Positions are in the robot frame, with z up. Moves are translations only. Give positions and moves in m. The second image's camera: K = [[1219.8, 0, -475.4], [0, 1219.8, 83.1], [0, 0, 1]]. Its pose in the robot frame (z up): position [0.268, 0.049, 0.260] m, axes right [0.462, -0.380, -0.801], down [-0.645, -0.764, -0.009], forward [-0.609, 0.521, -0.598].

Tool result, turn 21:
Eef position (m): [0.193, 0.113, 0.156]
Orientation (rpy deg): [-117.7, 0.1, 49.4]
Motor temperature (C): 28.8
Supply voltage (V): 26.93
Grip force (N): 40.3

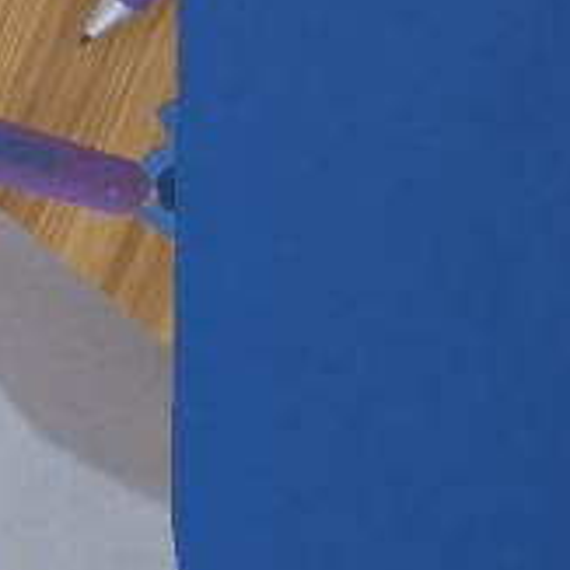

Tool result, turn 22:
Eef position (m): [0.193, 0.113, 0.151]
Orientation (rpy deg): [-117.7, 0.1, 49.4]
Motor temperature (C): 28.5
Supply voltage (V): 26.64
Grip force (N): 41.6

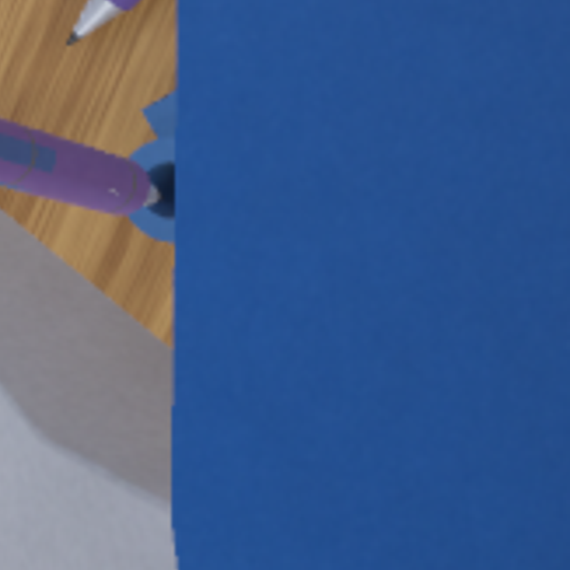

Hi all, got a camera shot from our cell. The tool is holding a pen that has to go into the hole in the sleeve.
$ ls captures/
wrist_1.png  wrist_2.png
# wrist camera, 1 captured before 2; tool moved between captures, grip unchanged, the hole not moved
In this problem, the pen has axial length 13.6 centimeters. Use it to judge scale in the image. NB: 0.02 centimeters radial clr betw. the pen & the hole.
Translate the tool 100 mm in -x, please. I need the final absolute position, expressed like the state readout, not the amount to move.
[0.093, 0.113, 0.151]
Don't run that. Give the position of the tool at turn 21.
[0.193, 0.113, 0.156]
